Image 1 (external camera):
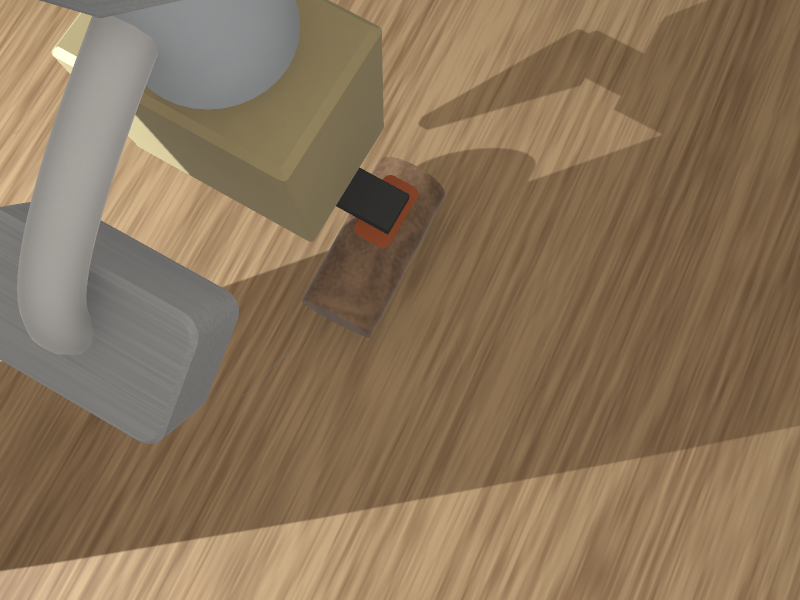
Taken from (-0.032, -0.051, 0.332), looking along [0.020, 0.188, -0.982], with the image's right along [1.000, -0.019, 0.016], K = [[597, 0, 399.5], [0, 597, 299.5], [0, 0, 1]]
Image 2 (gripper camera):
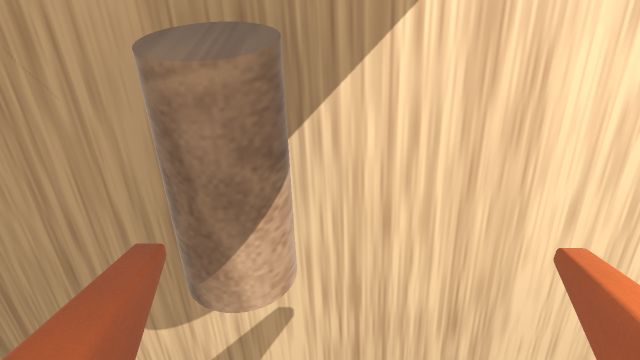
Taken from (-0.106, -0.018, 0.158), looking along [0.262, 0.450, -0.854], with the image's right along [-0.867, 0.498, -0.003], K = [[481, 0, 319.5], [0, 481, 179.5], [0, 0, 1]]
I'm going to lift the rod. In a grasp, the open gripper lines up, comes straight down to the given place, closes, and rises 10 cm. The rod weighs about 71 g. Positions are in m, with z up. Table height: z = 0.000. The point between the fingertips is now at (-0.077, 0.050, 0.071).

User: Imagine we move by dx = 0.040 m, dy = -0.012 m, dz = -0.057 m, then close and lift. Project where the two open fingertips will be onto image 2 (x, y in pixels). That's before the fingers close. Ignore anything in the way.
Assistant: (98, 166) and (362, 169)

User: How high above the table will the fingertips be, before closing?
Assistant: 0.014 m

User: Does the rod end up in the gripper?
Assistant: Yes
